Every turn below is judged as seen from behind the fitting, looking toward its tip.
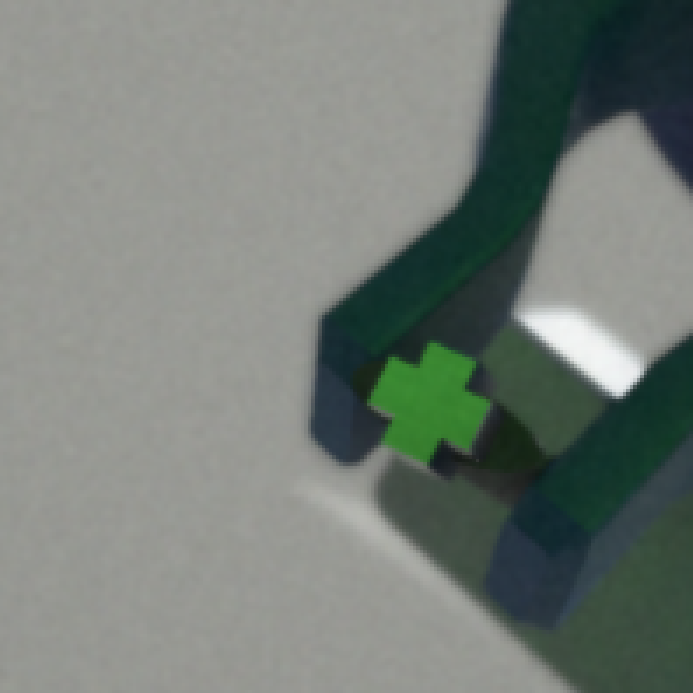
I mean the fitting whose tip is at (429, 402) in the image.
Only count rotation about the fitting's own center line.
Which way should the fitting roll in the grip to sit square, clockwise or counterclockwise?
Counterclockwise
